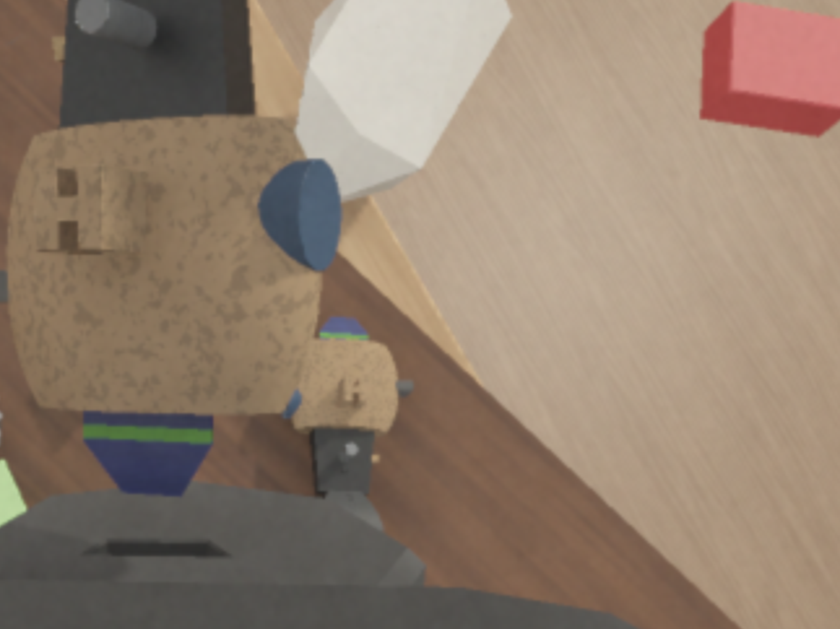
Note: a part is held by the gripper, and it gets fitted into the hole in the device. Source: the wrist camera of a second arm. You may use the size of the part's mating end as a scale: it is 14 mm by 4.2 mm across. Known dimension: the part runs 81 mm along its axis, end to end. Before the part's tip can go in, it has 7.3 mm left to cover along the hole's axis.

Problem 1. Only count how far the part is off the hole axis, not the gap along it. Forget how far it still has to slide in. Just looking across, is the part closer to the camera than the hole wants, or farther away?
closer
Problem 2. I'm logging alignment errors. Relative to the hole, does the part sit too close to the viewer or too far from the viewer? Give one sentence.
It sits too close to the viewer.
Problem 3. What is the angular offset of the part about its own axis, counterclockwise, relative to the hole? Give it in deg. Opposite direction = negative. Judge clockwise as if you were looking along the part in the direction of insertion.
-28.6
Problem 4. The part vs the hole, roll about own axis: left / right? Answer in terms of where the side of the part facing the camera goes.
left
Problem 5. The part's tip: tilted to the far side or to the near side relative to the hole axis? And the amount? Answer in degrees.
near side, 10.4°
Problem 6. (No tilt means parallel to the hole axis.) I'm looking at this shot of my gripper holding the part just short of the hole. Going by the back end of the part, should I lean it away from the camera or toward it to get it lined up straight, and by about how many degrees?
Toward the camera, 10.4°
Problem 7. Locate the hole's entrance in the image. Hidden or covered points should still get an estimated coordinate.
[156, 547]
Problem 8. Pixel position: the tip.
[156, 493]
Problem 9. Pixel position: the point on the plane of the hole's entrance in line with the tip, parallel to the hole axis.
[156, 565]
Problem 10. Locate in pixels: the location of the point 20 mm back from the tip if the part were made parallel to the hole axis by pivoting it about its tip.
[158, 279]
